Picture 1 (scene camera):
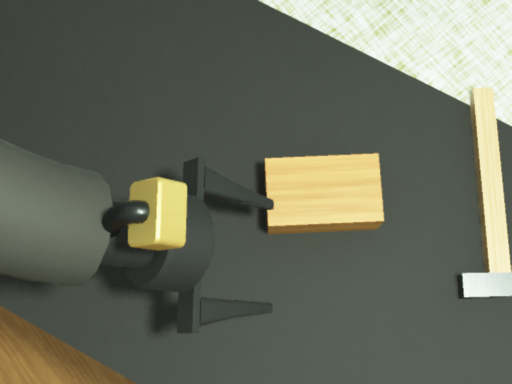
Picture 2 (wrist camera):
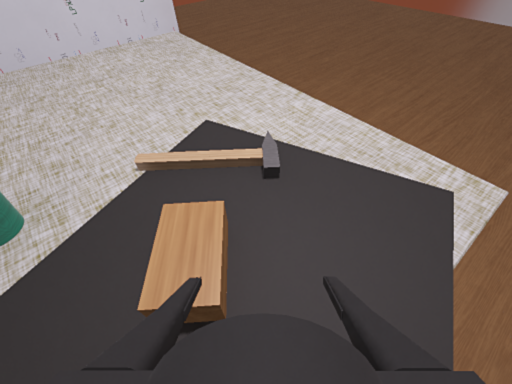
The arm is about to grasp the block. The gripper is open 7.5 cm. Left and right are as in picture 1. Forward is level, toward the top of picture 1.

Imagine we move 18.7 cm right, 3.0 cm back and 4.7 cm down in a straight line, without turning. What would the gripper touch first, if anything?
Nothing
